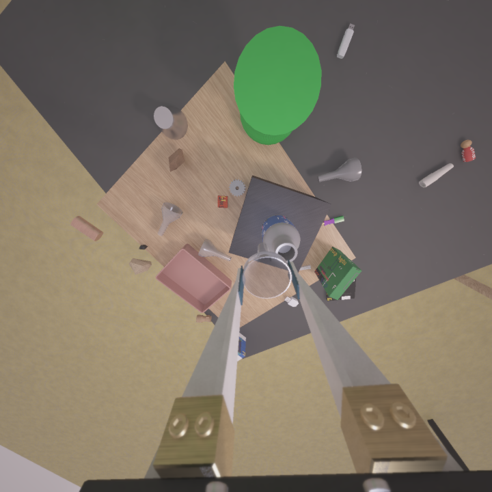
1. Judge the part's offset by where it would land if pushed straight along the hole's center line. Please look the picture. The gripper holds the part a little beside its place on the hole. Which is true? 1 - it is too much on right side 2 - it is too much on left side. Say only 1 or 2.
2

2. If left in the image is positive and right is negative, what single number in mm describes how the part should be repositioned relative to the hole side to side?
-24 mm

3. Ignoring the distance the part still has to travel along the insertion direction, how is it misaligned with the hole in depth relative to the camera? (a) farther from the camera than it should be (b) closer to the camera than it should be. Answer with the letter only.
b
